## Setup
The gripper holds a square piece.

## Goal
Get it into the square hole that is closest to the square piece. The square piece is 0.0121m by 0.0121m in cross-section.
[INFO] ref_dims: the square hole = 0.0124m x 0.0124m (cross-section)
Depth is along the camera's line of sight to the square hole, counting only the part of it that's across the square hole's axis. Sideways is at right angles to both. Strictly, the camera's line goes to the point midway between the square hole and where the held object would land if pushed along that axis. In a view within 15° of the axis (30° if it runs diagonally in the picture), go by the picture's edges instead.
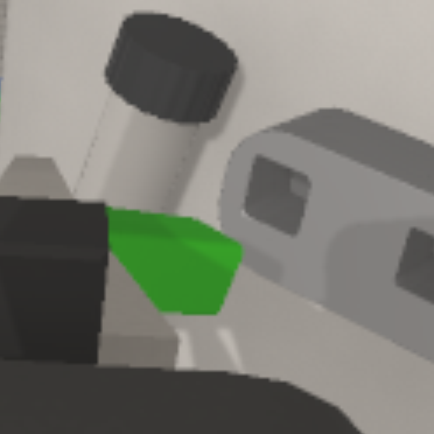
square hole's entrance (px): (275, 196)

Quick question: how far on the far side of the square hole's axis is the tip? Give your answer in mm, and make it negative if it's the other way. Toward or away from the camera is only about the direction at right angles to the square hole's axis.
-5.6
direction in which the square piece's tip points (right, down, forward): [0.73, 0.04, 0.68]
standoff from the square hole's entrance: 34.7 mm
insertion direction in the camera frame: [0.67, -0.29, 0.68]

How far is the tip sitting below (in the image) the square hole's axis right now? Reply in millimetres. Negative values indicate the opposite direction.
5.4

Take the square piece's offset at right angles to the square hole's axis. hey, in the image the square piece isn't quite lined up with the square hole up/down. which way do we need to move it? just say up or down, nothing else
up
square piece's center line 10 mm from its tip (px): (166, 263)
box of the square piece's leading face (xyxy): [171, 221, 244, 312]
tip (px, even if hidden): (206, 266)
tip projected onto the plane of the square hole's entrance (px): (310, 211)

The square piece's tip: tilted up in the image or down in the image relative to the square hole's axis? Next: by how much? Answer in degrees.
19° down

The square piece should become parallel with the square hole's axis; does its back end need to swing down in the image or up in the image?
down
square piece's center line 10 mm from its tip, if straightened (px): (169, 285)

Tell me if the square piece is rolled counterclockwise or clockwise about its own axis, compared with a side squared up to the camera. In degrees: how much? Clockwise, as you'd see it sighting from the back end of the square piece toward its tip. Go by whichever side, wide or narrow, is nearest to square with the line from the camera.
22° clockwise
